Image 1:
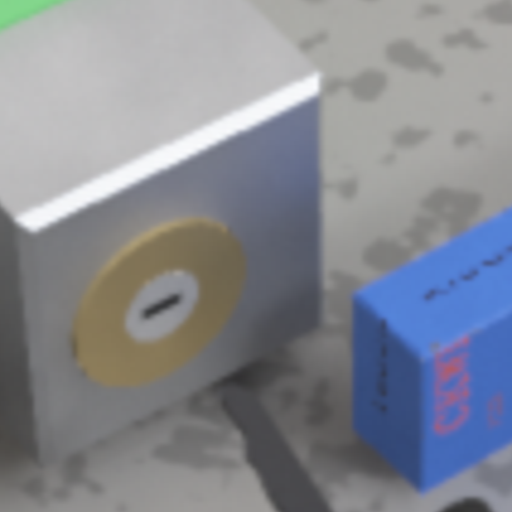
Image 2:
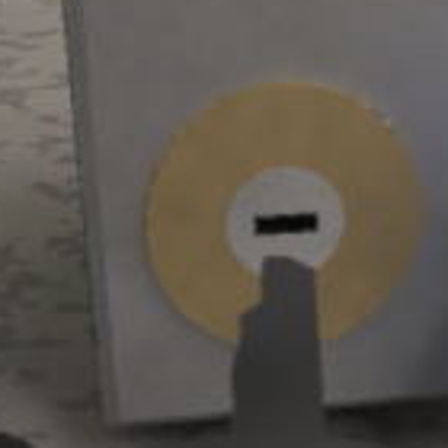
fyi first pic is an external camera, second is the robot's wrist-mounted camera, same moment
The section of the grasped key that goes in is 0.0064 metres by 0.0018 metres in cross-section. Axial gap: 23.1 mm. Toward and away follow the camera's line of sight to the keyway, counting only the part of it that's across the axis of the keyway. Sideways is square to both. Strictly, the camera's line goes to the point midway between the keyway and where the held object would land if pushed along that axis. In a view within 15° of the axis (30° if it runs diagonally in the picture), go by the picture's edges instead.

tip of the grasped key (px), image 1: (224, 390)
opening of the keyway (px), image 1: (162, 306)
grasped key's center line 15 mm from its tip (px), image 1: (271, 460)
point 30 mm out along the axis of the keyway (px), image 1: (278, 431)
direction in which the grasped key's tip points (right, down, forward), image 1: [-0.44, -0.66, 0.61]
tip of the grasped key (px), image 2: (276, 265)
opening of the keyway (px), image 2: (285, 224)
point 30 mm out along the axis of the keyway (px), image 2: (340, 351)
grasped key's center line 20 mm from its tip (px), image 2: (276, 372)
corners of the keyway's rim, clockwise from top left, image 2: (253, 216), (317, 212), (317, 231), (254, 236)
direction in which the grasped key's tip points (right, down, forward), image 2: [0.00, -0.48, 0.88]
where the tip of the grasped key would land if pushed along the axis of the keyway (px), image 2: (243, 178)
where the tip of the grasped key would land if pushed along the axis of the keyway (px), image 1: (135, 293)
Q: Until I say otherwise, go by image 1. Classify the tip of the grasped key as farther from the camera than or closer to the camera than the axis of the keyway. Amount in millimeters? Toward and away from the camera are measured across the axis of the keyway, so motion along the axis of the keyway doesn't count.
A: 6.7 mm closer
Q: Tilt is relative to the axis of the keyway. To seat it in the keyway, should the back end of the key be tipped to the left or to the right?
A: right
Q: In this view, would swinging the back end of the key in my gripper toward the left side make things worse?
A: Yes
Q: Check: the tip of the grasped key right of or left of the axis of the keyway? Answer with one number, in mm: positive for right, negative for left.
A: -1.6
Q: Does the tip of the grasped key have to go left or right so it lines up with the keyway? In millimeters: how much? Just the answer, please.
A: 1.6 mm right
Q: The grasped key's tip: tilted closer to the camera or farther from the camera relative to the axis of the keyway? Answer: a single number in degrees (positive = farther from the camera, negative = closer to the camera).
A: 4
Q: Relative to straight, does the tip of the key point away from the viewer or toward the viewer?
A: away
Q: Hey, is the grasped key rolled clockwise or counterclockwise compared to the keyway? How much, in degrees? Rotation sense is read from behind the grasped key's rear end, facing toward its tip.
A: 1° clockwise
